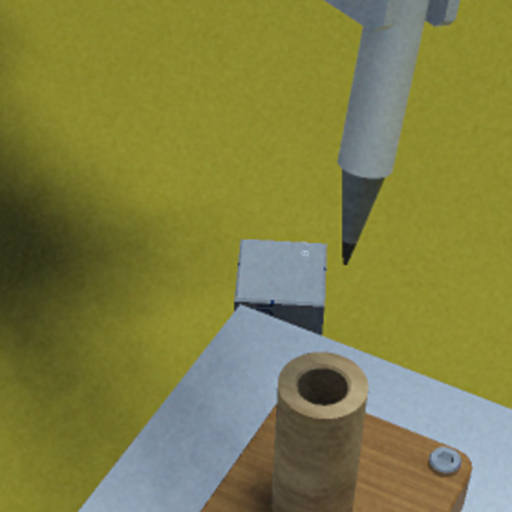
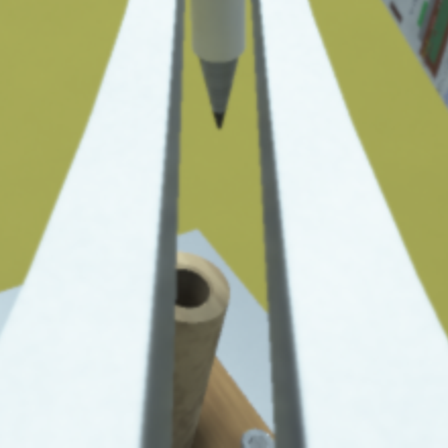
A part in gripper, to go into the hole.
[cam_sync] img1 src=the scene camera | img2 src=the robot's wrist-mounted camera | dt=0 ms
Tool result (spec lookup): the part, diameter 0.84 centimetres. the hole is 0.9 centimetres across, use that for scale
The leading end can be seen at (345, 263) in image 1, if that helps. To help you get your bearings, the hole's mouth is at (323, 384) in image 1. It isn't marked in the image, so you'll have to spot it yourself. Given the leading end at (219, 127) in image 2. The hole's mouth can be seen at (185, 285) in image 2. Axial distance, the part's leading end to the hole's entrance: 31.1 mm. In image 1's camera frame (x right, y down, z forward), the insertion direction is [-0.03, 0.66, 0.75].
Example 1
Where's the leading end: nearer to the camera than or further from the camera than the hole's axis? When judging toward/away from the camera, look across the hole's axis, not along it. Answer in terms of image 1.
nearer

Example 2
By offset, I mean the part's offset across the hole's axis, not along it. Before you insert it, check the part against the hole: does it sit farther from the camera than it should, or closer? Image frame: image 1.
Closer

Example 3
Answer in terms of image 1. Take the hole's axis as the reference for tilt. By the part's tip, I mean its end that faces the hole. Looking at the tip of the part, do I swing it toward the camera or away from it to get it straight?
Away

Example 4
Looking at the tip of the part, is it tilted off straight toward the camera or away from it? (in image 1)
Toward

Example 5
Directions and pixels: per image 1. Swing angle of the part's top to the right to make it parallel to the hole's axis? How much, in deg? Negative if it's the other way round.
-5

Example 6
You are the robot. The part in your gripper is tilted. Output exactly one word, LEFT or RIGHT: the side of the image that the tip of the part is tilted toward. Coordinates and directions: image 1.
LEFT
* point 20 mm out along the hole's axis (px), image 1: (330, 302)
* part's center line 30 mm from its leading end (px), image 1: (381, 83)
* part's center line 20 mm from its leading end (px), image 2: (218, 29)
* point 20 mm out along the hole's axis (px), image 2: (206, 193)
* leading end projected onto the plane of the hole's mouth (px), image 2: (185, 272)
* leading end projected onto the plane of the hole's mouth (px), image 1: (331, 396)

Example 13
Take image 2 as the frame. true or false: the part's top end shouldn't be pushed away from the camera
false
